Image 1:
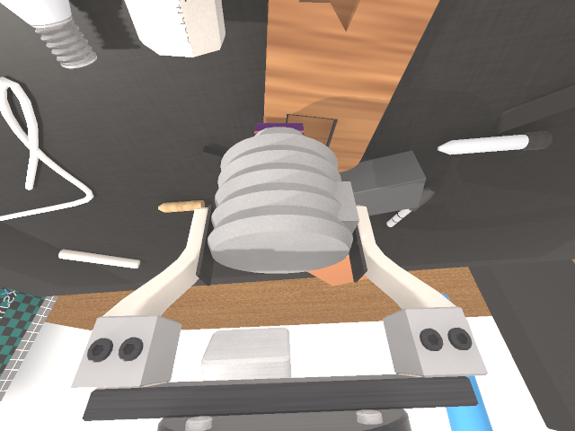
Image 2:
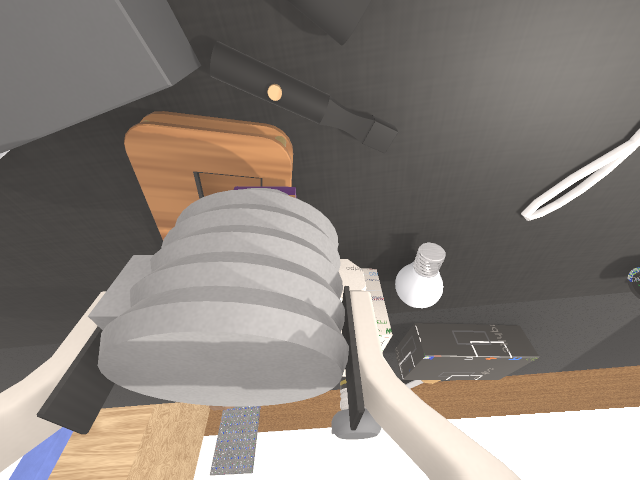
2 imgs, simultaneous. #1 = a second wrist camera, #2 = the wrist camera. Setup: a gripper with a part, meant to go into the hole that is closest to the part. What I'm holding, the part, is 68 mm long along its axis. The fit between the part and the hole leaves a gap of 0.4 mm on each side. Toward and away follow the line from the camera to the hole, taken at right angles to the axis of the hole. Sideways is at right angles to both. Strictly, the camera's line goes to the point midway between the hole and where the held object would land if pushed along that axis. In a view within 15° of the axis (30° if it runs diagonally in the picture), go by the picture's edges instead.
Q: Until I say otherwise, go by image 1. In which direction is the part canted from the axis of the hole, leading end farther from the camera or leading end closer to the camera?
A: Closer
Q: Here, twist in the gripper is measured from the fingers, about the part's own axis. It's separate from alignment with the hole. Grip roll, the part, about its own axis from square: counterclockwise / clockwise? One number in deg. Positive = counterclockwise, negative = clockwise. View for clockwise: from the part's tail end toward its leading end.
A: 0.0
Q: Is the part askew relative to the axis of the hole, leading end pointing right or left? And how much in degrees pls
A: Left, 0.6°
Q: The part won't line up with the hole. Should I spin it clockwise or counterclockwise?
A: Spin it 6.2° clockwise.
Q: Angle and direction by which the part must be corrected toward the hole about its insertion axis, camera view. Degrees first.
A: 6.2° clockwise
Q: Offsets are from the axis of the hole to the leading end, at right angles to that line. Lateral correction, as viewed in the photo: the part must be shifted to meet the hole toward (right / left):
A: Right
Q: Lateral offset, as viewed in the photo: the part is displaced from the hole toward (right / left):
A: Left
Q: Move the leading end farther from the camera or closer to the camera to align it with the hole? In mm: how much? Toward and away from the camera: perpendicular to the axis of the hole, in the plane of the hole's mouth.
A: Farther, 2.4 mm
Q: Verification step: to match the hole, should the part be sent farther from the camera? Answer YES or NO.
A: YES
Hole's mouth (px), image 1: x=308, y=133
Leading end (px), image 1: x=279, y=136
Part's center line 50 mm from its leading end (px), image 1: x=280, y=216
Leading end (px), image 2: x=268, y=204
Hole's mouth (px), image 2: x=231, y=196
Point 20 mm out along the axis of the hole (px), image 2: x=219, y=227
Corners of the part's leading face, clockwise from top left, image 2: x=237, y=186, x=294, y=186, x=296, y=220, x=244, y=219
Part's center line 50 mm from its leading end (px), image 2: x=243, y=307
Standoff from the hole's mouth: 4.2 mm
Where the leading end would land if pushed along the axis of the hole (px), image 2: x=269, y=198
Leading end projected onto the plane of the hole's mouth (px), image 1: x=279, y=131
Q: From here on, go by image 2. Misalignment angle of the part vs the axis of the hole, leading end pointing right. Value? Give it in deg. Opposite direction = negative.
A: +1.8
